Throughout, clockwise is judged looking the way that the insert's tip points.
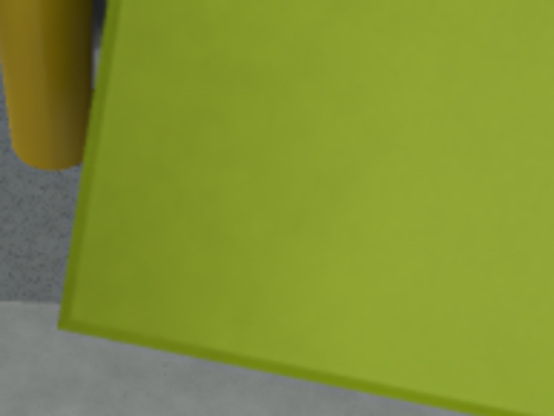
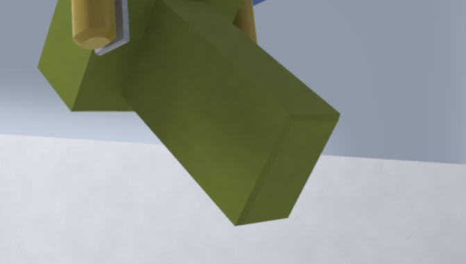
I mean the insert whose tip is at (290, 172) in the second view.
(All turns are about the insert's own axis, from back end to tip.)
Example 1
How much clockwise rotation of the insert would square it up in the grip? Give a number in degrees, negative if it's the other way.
-11
